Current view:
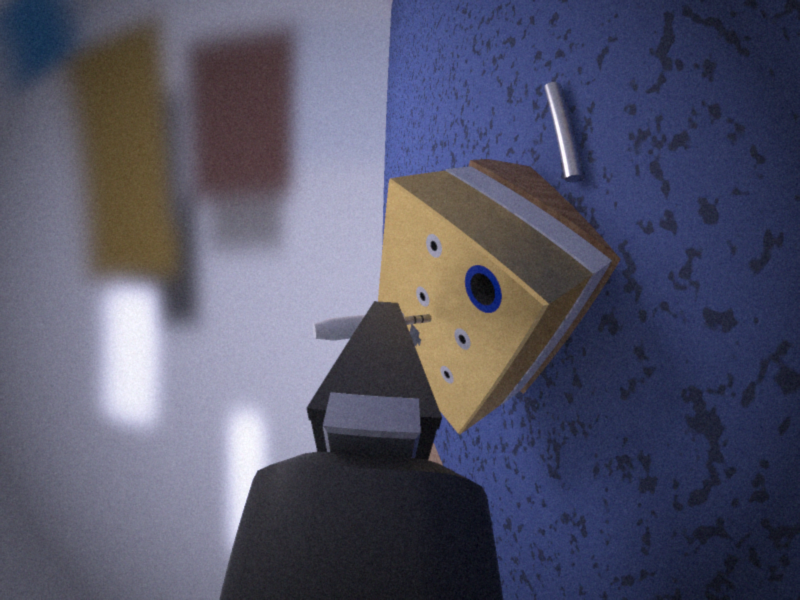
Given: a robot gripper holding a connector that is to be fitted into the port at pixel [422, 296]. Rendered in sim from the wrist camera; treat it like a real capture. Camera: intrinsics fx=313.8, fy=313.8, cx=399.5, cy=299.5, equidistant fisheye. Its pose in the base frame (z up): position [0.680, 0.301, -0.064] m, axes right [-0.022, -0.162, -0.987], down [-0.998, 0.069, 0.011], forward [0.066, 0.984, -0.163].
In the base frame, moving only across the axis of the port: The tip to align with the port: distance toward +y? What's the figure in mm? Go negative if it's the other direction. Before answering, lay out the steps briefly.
Move toward the bottom of the picture ≈ -9.7 mm, along [-0.93, -0.05, -0.37]
Move away from the viewer ≈ 1.7 mm, along [-0.16, 0.95, 0.25]
y: -9.7 × -0.05 + 1.7 × 0.95 = 2.1 mm
=> 2.1

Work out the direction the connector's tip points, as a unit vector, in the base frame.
[0.09, 0.28, -0.96]

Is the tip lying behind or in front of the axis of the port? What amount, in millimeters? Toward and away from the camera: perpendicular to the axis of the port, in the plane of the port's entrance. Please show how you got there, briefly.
Tip at (430, 317), port at (422, 296)
Gap along the axis ≈ 1.8 mm
Pushed straight in, it lands at (433, 316)
Its miss has a component of 2.0 px toward the viewer
Scale that way ≈ 1.2 px/mm
Offset = 2.0 / 1.2 = 1.7 mm
=> 1.7 mm in front

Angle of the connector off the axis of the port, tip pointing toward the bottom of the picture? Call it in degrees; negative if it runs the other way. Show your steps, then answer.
Tip at (430, 317)
30 mm back along its center line: (363, 325)
If it were straight, that would be at (369, 345)
The difference has a component of 20.4 px toward the top of the picture
At about 2.58 px/mm, that's 20.4 / 2.58 = 7.9 mm
Its back end leans asin(7.9 / 30) = 15° that way, so its tip points toward the bottom of the picture
=> 15

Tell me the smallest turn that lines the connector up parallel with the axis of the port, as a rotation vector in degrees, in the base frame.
[2, -15, -4]

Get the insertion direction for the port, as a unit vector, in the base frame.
[0.34, 0.29, -0.89]

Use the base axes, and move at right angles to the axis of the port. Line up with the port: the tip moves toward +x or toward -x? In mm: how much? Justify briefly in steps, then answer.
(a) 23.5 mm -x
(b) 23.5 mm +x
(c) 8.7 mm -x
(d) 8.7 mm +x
Move toward the bottom of the picture ≈ -9.7 mm, along [-0.93, -0.05, -0.37]
Move away from the viewer ≈ 1.7 mm, along [-0.16, 0.95, 0.25]
x: -9.7 × -0.93 + 1.7 × -0.16 = 8.7 mm
=> d

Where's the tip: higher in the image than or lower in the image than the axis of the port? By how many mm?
9.7 mm lower

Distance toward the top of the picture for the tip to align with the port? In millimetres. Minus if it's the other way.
9.7
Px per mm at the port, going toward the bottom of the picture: 2.3
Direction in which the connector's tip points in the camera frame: [0.90, -0.08, 0.44]
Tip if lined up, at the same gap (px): (419, 297)
